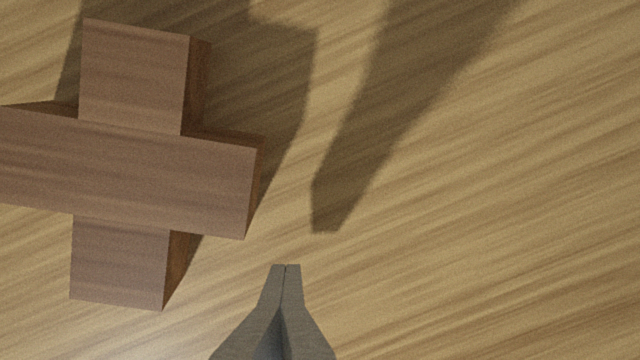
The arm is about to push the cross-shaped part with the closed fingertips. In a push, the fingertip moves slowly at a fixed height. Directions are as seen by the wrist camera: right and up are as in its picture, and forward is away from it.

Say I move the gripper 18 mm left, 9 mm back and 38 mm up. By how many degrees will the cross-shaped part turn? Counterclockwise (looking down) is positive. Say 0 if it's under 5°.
22

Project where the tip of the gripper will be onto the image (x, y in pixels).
[230, 179]

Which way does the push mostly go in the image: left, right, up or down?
up

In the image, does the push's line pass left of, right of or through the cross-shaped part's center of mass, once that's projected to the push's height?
Right of it

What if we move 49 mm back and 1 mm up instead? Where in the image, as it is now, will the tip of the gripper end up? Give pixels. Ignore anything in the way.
[271, 337]

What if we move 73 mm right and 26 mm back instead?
[536, 312]

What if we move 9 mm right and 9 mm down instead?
[311, 317]

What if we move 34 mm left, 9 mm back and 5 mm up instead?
[177, 282]
